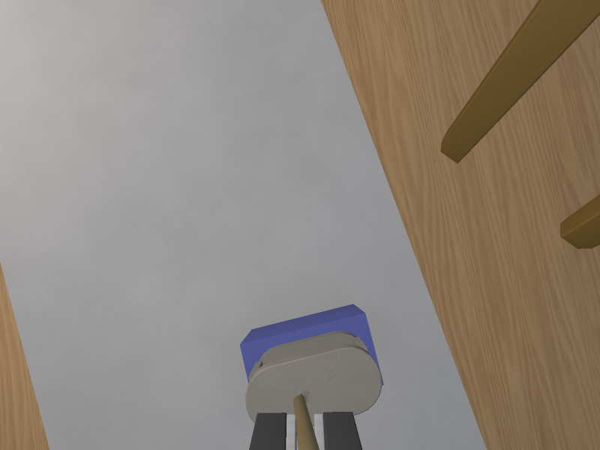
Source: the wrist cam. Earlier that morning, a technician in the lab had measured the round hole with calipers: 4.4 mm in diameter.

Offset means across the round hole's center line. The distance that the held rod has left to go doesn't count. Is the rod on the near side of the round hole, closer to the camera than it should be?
Yes
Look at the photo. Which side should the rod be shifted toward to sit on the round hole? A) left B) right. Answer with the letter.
B
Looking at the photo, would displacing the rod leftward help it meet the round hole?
No
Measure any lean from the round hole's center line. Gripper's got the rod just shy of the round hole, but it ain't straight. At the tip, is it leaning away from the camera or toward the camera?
Away
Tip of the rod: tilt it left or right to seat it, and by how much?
Right by 2°
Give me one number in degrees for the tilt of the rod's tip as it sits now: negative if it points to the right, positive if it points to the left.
+2°
